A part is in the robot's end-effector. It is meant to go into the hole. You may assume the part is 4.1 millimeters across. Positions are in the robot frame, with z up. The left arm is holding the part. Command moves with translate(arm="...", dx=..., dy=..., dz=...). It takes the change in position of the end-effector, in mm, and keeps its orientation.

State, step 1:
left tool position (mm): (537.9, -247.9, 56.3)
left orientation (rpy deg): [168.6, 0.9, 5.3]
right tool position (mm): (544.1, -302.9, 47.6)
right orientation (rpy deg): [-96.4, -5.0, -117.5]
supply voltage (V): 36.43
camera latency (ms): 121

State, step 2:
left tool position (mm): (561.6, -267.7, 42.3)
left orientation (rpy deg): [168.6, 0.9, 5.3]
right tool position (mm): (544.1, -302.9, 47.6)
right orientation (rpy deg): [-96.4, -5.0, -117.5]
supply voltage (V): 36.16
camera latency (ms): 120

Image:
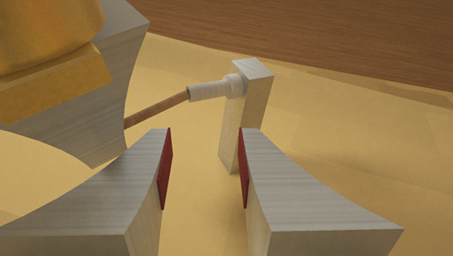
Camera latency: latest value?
120 ms
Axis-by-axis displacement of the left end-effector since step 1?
(23.7, -19.8, -14.0)
